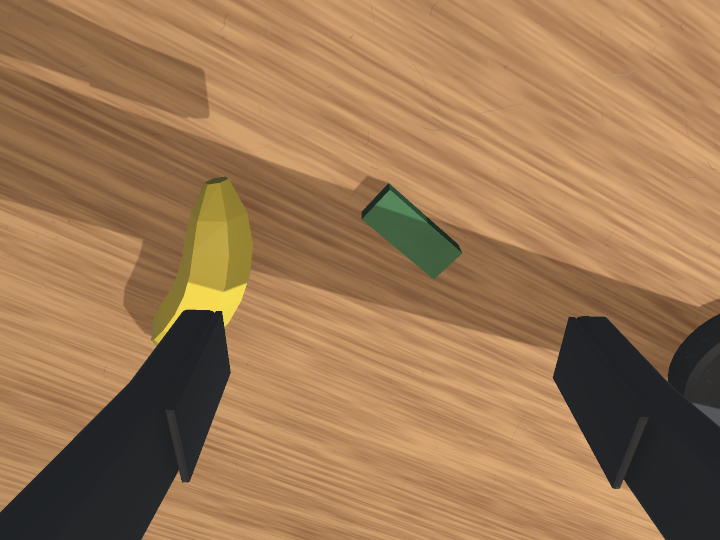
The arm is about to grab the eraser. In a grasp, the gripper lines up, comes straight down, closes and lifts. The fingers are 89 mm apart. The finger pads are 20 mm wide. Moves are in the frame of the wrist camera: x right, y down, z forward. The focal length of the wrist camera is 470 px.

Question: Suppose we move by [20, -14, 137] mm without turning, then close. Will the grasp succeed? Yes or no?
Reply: No

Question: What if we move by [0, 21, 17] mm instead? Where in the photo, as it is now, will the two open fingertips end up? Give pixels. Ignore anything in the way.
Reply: [242, 402] and [536, 407]

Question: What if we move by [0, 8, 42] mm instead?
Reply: [260, 346] and [509, 350]

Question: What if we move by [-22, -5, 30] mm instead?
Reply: [187, 313] and [455, 318]

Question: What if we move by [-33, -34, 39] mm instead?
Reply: [164, 227] and [419, 232]
